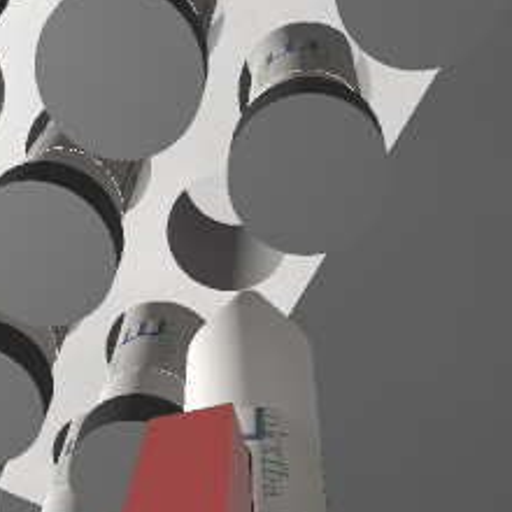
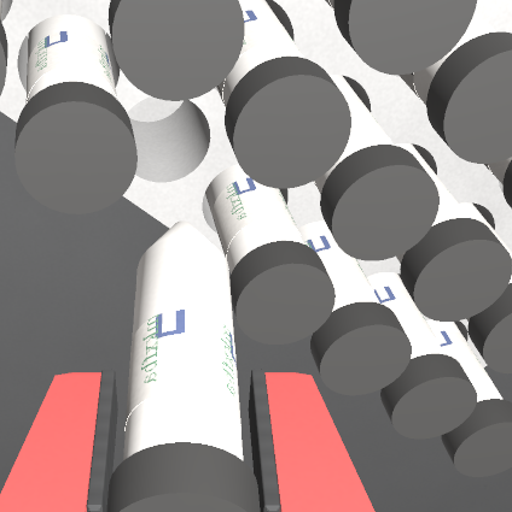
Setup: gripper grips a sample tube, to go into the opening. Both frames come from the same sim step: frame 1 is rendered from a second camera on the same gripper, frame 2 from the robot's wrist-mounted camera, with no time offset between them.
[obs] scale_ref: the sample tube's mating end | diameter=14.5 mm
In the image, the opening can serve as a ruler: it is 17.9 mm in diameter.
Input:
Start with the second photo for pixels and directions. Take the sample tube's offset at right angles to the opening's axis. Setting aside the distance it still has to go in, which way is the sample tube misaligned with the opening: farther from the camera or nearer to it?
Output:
Farther

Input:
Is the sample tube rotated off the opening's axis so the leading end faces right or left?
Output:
Right

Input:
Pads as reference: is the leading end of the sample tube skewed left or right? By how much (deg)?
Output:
0.0 deg
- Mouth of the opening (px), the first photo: [228, 233]
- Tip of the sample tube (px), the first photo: [248, 301]
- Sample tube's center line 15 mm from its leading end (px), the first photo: [250, 372]
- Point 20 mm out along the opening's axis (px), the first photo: [220, 289]
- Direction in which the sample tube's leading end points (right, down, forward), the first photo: [0.01, -0.68, 0.74]
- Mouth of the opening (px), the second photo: [164, 140]
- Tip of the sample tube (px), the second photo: [182, 230]
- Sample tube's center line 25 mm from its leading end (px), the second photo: [183, 323]
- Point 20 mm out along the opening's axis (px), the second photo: [177, 191]
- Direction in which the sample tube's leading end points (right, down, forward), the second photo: [0.01, -0.68, 0.74]
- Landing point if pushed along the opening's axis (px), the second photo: [164, 159]
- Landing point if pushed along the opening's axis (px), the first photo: [254, 227]

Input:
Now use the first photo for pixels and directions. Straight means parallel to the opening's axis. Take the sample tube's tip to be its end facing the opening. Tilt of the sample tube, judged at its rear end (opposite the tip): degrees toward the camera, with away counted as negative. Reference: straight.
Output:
-7.2°

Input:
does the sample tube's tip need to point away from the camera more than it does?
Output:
yes
